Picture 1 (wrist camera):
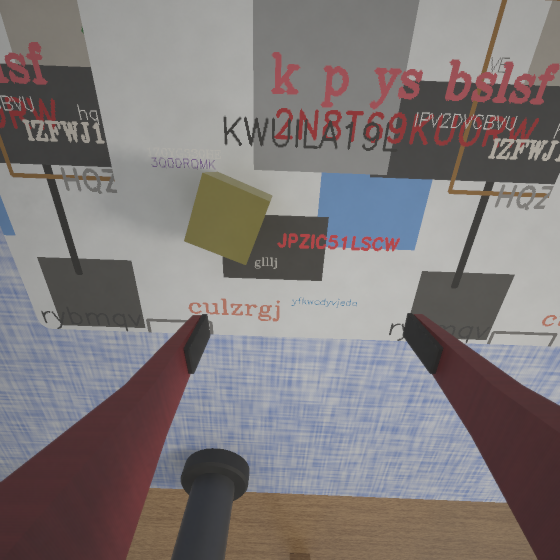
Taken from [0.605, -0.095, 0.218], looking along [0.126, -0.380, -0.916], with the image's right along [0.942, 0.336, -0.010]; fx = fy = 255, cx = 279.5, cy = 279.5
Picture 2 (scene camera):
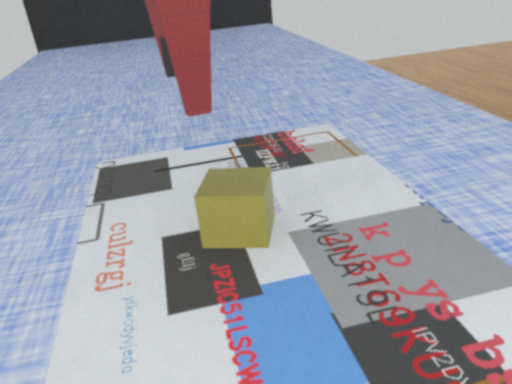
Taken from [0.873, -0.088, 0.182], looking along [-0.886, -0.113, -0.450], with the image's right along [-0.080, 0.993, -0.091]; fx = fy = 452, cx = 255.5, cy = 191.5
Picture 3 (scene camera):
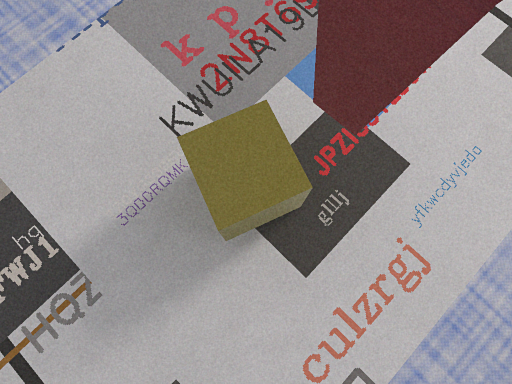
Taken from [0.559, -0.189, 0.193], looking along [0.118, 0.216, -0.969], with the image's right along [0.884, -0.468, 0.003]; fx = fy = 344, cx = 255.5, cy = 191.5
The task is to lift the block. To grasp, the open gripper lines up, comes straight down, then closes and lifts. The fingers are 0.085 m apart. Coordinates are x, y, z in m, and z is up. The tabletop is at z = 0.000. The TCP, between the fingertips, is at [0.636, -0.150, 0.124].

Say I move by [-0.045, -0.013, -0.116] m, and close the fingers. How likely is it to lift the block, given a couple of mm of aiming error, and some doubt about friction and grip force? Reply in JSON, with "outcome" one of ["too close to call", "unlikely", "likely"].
{"outcome": "unlikely"}

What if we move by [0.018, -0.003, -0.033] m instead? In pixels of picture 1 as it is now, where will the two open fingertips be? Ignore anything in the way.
[254, 306] and [403, 305]

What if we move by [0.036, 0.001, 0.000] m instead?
[287, 346] and [476, 346]

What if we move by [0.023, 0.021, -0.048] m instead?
[276, 262] and [421, 262]

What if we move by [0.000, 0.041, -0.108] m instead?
[258, 202] and [370, 202]

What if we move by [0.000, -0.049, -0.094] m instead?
[225, 308] and [325, 307]

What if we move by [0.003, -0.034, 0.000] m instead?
[200, 381] and [374, 381]

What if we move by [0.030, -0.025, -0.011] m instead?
[259, 366] and [421, 366]
